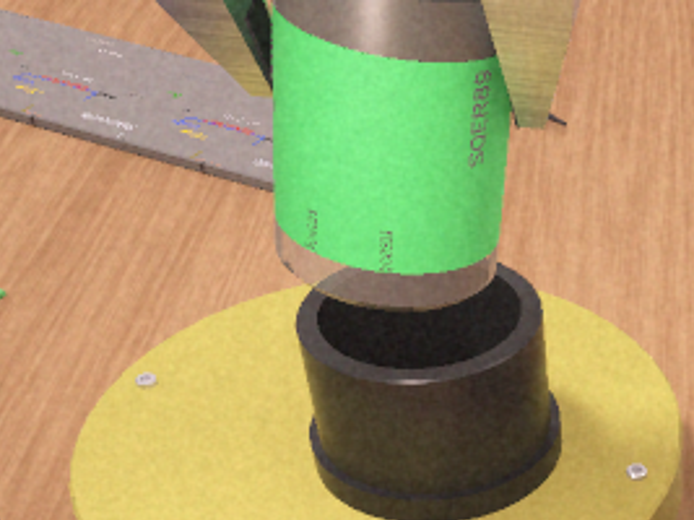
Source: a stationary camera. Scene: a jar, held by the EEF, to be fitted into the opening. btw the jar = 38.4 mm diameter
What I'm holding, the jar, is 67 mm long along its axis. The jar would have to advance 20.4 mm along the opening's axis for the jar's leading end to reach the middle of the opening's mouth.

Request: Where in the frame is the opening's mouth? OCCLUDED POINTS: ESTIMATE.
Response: (420, 311)

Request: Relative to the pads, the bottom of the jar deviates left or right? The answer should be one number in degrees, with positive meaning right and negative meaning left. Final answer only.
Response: -8.6

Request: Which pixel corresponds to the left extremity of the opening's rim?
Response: (317, 321)

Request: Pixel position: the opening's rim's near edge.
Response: (429, 368)

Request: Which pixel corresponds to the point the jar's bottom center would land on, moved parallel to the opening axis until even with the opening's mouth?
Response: (402, 356)

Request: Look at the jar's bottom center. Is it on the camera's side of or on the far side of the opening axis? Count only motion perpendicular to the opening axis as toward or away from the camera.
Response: camera's side

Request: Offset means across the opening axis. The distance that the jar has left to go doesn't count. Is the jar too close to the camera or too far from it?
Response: Too close

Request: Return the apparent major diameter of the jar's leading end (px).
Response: 198

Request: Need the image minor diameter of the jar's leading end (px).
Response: 91

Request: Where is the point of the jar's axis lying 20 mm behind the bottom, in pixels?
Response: (392, 157)

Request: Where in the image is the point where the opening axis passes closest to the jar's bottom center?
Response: (406, 218)

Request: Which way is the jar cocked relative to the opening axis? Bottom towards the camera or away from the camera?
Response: towards

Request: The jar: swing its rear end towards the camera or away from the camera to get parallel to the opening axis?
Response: towards

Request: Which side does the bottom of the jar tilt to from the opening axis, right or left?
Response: left

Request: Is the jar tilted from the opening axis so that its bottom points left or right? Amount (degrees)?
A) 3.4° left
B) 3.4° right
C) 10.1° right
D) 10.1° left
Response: D

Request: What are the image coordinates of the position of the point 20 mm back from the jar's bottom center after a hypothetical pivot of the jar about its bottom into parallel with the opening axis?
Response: (371, 158)
